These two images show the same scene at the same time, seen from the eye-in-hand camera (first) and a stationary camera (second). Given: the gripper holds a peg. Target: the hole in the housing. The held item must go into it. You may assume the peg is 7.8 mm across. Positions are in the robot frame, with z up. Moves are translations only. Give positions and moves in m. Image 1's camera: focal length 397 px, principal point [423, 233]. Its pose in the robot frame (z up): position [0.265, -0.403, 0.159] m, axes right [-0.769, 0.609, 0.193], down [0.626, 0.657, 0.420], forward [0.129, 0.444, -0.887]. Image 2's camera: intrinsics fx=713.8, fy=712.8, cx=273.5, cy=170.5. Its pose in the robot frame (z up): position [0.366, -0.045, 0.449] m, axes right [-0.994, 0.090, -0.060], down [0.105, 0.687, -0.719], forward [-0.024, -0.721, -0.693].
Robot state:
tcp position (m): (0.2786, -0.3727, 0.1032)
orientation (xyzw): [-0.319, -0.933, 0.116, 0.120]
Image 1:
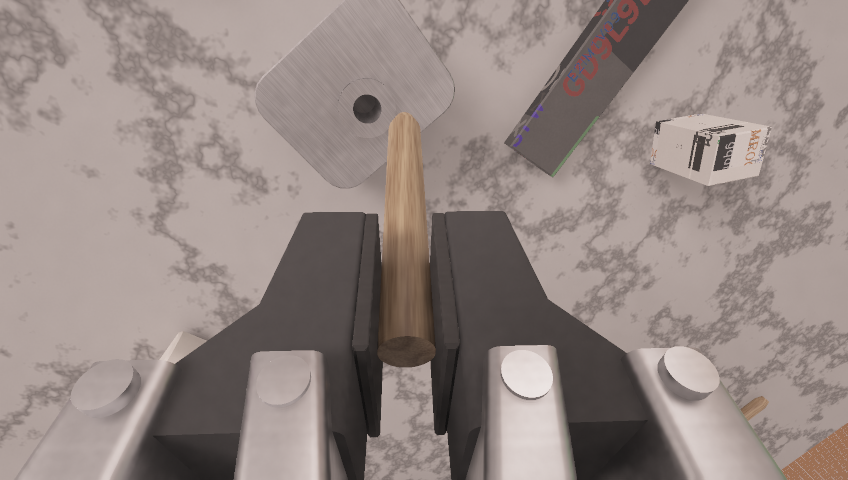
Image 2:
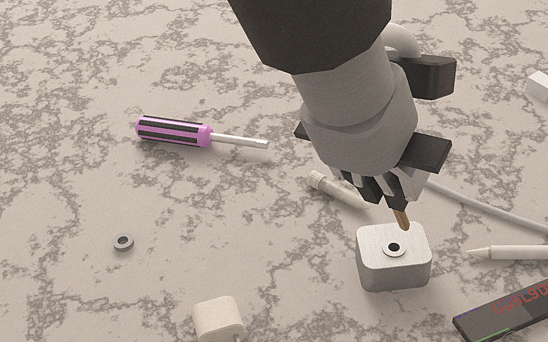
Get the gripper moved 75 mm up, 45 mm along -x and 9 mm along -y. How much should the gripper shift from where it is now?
(-0.0450, -0.0090, 0.0750)
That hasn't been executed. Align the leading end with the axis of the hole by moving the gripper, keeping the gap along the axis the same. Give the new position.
(0.2848, -0.3772, 0.1032)
